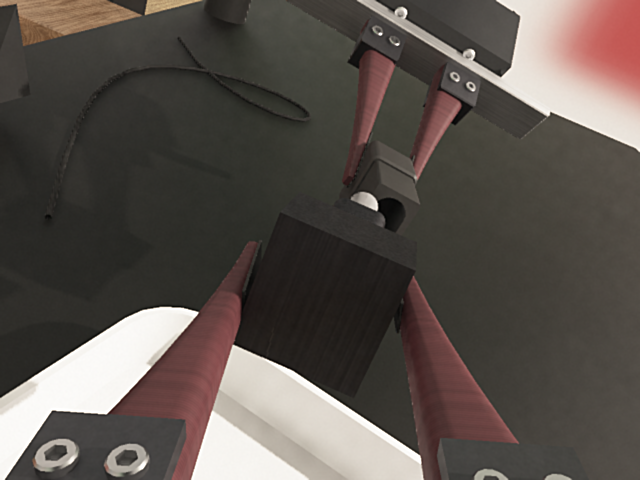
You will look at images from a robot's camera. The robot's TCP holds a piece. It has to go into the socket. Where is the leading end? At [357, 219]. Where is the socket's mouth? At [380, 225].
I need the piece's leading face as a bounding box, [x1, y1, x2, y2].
[338, 193, 376, 244]
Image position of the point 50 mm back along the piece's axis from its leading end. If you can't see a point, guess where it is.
[330, 281]
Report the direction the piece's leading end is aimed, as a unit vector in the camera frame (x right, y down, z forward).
[0.16, -0.28, 0.95]
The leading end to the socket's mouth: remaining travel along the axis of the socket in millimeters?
3.8 mm
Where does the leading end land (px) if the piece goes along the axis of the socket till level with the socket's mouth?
[357, 214]
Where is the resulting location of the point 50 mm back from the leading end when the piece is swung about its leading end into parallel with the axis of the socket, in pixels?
[359, 313]
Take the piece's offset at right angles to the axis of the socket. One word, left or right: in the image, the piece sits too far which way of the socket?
left
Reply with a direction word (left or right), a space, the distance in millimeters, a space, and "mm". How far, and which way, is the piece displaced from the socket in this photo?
left 6.7 mm
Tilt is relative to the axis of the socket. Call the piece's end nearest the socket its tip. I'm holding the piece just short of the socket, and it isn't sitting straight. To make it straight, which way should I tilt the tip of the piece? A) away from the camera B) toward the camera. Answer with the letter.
B
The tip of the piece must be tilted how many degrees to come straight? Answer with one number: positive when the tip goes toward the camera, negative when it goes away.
+9.0°
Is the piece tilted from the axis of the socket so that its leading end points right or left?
right
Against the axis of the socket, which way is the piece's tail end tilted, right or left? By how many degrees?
left, 6.5 degrees
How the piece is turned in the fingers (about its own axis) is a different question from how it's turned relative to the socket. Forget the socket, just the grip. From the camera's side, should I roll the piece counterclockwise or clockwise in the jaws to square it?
counterclockwise
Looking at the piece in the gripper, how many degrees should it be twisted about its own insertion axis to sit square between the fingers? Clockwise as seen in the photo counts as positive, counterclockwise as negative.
-17.5°
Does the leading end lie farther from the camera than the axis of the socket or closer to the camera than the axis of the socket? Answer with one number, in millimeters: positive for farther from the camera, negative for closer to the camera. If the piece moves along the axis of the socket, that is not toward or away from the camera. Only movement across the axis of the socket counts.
-4.3
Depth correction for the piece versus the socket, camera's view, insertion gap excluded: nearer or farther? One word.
farther
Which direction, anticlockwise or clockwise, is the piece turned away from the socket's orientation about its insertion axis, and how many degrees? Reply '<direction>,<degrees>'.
anticlockwise,8.2
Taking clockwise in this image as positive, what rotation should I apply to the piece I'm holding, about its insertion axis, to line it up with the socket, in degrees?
+8.2°
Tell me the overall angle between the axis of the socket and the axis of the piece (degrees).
11.1 degrees
